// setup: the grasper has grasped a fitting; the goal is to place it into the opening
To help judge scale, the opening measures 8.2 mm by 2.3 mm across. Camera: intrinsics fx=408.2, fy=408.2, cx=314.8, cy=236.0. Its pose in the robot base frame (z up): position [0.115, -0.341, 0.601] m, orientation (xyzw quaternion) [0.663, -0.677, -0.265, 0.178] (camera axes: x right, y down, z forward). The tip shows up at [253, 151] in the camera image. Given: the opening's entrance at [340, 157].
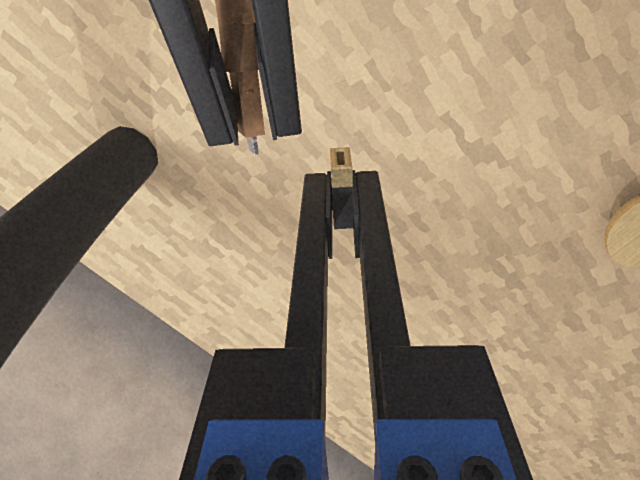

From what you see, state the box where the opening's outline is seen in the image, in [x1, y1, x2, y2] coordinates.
[336, 150, 345, 164]
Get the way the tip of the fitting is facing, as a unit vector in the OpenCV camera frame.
[0.06, 0.88, 0.48]
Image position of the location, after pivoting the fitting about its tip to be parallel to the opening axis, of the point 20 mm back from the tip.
[241, 87]
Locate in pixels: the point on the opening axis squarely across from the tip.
[340, 150]
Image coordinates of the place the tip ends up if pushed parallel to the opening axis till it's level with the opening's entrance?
[254, 158]
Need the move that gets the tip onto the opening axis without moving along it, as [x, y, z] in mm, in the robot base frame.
[0.1, -26.8, -0.7]
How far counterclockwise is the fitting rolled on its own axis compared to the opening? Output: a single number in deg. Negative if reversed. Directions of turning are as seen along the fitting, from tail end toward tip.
24
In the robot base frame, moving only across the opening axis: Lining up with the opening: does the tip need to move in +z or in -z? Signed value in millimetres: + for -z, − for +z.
1
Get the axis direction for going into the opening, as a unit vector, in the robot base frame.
[-1.00, 0.00, -0.10]
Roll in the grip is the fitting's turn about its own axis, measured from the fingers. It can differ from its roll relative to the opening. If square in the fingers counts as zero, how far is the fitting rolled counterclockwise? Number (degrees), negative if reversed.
18
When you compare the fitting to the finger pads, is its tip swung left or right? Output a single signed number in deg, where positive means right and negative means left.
-3
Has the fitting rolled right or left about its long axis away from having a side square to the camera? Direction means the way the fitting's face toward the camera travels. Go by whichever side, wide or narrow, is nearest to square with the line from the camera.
right
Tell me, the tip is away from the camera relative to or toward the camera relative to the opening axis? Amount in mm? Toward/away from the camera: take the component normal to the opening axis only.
4 mm away
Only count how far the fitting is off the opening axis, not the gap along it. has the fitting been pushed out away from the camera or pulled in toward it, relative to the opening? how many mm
pushed out away from the camera, 4 mm
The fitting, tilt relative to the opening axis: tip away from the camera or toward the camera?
toward
